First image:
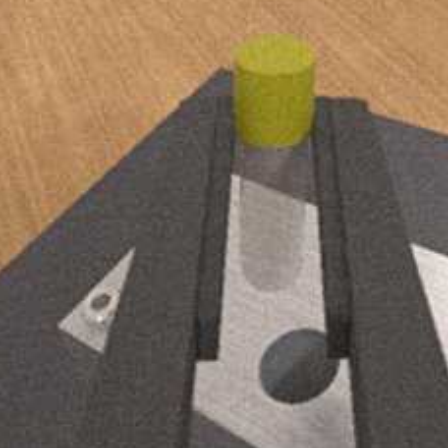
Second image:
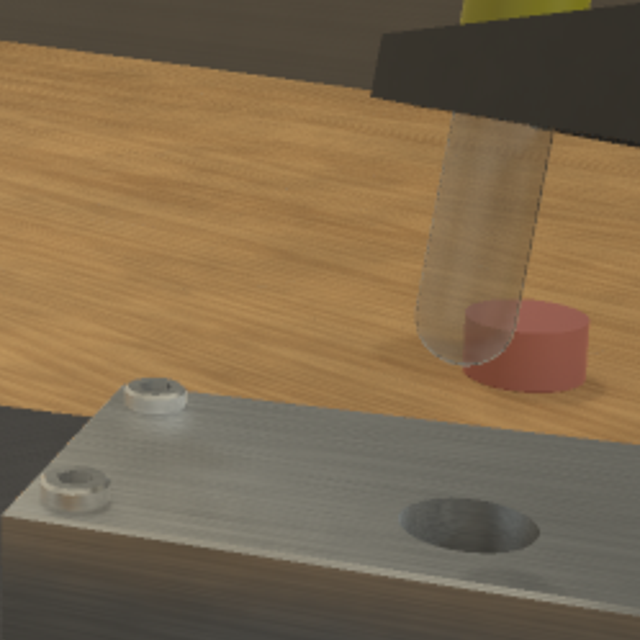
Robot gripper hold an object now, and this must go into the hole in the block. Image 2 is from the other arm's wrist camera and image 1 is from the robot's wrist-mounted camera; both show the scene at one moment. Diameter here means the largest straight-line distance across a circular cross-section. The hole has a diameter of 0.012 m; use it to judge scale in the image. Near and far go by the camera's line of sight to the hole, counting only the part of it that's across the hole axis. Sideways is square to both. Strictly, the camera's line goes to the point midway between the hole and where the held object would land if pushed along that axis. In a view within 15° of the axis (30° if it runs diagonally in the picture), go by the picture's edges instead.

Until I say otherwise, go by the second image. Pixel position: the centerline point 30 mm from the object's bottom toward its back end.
[520, 31]

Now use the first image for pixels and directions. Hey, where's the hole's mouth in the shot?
[298, 364]

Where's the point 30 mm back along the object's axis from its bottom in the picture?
[274, 92]

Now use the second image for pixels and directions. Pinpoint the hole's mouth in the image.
[468, 524]

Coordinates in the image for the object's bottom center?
[456, 363]

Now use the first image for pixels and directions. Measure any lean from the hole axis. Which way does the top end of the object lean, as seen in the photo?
Right

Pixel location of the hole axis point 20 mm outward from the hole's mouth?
[267, 266]

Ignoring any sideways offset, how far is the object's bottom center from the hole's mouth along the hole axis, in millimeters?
14.7 mm

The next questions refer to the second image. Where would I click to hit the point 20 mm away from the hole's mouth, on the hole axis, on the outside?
[478, 312]

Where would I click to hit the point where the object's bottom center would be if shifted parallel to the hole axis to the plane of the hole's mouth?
[449, 517]

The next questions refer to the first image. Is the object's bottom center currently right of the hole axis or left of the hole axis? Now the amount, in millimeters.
left, 0.2 mm

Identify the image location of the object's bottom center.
[270, 283]

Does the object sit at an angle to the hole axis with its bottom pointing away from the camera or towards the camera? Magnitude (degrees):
towards, 4 degrees

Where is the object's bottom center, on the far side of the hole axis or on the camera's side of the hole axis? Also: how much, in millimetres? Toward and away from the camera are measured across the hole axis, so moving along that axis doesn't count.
far side, 2.1 mm

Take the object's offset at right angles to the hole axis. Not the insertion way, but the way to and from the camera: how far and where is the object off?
2.1 mm too far from the camera

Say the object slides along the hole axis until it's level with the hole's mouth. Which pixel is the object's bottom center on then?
[293, 353]

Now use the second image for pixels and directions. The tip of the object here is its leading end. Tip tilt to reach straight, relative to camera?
14° away from the camera.

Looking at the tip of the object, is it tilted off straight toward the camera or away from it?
Toward

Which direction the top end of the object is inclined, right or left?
It is inclined to the right.

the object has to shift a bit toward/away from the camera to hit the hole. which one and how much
toward, 1.3 mm
